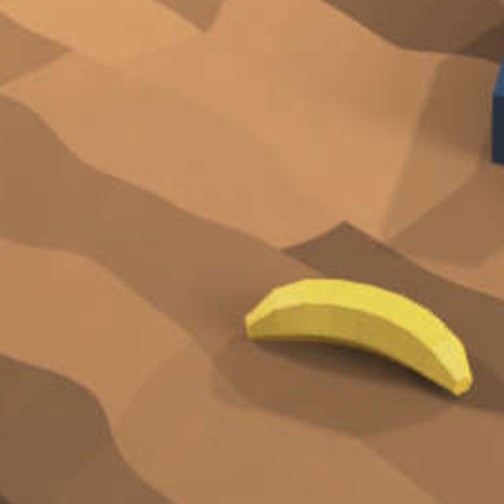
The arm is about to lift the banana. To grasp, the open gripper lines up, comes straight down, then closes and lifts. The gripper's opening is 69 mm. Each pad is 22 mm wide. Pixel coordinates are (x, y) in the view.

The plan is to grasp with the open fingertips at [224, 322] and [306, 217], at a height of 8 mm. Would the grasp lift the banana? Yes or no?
No
